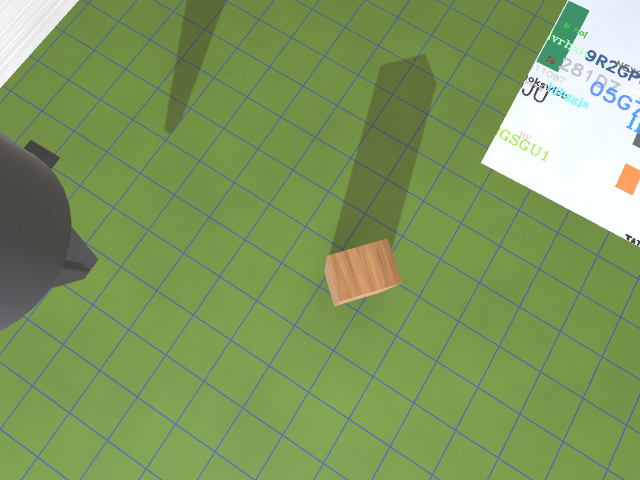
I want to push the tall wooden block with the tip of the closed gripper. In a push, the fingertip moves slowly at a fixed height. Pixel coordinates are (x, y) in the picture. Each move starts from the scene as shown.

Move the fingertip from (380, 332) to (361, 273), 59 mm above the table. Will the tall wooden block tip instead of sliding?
Yes.

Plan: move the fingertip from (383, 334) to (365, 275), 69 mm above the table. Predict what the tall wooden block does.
It starts to tip over.
